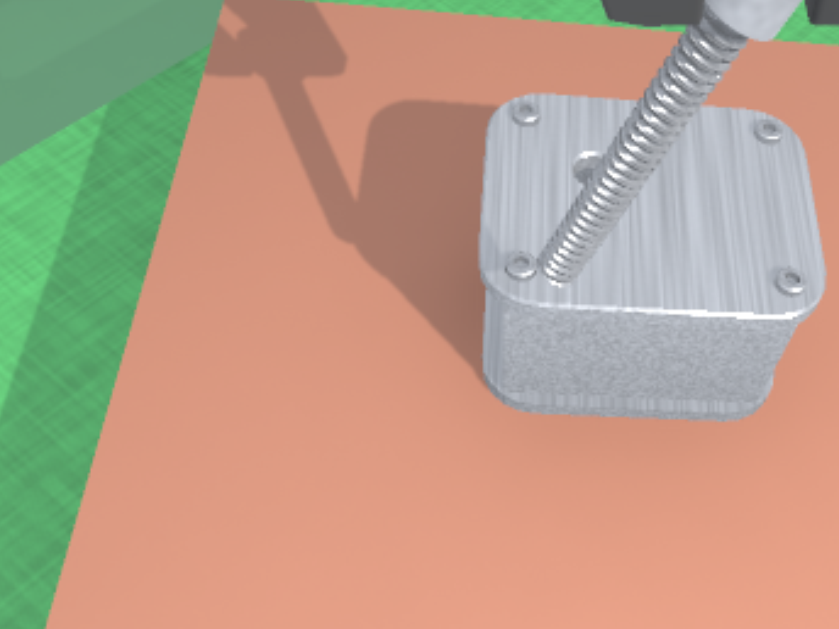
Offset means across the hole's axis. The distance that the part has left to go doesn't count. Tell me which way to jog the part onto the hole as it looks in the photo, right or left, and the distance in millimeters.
Right, 3.5 millimeters
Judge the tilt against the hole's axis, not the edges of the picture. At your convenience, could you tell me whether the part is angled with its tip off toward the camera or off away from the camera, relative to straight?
Toward
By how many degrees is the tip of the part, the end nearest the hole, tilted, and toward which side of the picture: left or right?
22° to the left
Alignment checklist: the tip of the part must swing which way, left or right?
right
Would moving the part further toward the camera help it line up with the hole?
No
